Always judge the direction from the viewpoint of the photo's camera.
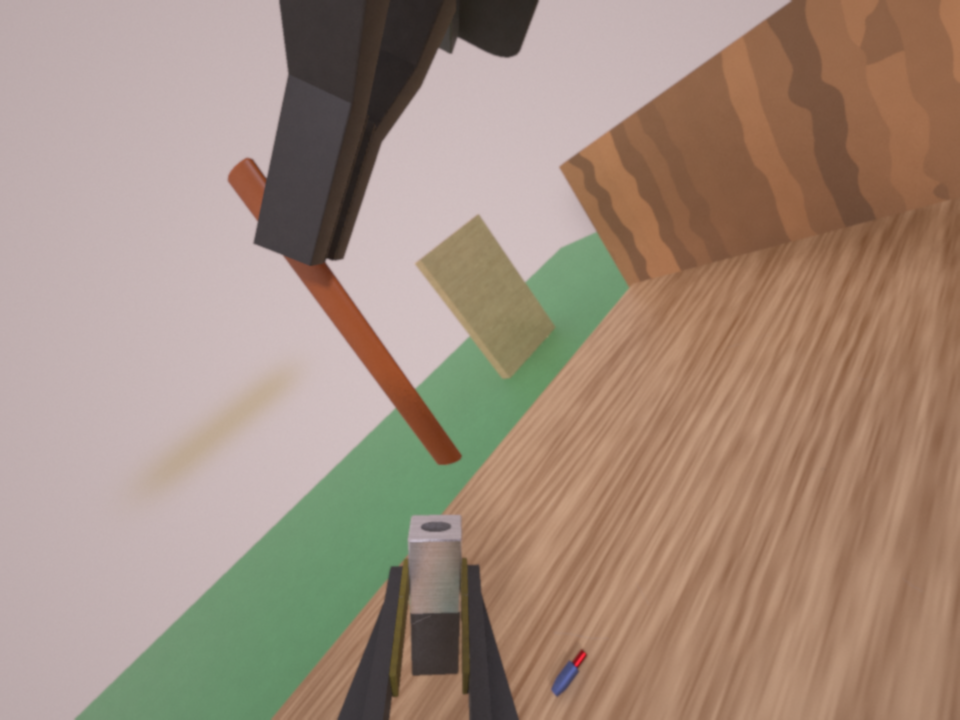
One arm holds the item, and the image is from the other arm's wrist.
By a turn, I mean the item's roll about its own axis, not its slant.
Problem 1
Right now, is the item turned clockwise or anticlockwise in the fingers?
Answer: Clockwise
